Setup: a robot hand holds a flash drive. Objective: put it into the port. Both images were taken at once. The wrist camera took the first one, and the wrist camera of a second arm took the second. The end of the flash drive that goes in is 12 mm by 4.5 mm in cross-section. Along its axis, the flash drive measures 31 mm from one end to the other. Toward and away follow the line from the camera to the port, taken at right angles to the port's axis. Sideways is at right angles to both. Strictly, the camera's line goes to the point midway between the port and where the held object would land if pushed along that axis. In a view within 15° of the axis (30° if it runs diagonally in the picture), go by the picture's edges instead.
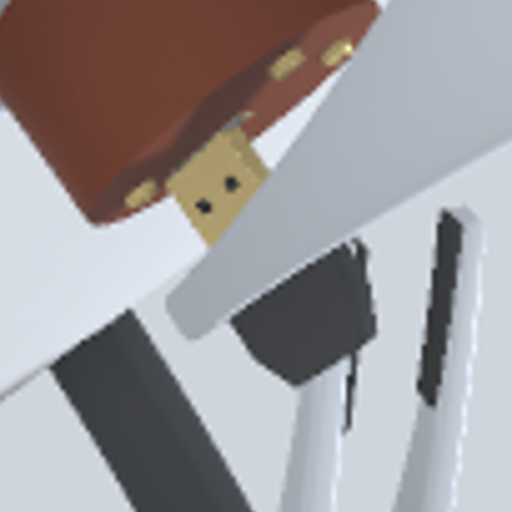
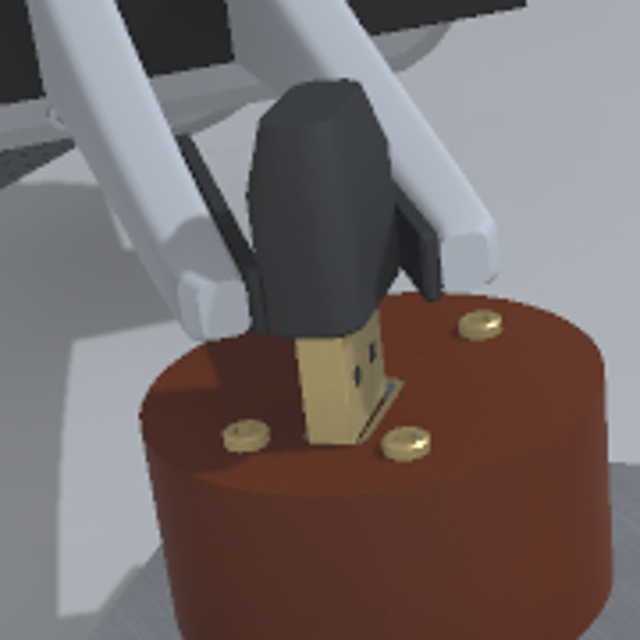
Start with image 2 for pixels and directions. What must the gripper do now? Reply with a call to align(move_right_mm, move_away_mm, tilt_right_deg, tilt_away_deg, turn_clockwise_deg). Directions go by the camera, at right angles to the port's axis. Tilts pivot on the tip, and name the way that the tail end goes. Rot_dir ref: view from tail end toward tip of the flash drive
align(0.7, 1.8, 0, 0, 2)

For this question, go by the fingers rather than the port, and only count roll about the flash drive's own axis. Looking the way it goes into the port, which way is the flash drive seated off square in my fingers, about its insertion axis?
Clockwise

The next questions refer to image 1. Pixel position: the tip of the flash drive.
(200, 154)

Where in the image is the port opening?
(209, 145)

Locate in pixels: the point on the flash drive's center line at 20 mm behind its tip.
(289, 287)

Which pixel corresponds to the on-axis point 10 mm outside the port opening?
(254, 211)

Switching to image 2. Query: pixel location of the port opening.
(354, 409)

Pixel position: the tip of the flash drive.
(348, 417)

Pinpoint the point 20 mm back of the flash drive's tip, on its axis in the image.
(324, 219)

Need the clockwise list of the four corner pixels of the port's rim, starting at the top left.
(350, 381), (398, 382), (359, 440), (309, 438)

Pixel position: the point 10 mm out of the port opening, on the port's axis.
(343, 314)

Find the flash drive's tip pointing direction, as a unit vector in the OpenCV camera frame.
[0.14, 0.85, 0.51]

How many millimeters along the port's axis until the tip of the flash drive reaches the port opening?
0 mm

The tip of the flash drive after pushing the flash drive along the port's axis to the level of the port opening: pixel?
(348, 418)

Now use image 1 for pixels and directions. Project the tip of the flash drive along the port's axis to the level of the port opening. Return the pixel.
(199, 153)
